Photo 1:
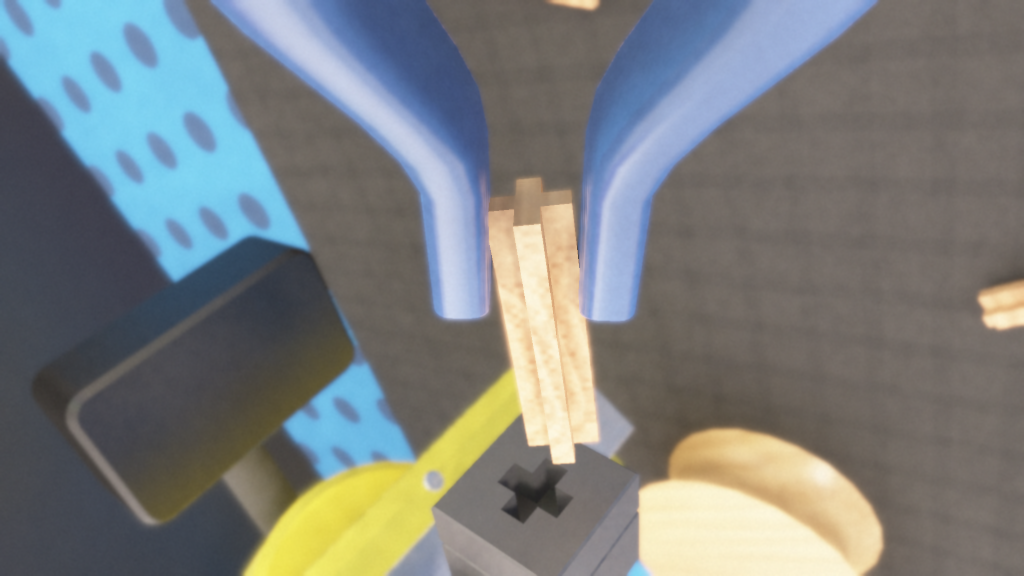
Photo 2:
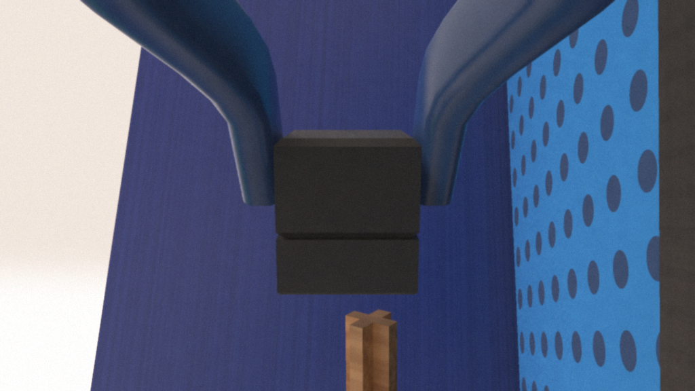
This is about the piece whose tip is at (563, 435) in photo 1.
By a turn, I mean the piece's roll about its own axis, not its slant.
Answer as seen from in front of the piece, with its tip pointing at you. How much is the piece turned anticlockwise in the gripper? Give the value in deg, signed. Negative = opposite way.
0
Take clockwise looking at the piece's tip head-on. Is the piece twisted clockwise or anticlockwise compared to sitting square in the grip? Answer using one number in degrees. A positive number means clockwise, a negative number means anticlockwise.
0
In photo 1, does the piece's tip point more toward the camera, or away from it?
Away
